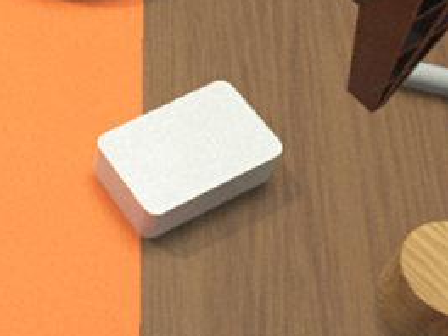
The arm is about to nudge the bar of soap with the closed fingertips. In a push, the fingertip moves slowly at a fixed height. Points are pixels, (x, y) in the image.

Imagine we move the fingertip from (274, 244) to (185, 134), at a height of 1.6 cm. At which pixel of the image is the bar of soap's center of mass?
(185, 157)

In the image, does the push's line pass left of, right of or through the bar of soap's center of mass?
Right of it

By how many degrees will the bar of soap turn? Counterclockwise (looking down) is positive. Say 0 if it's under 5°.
20
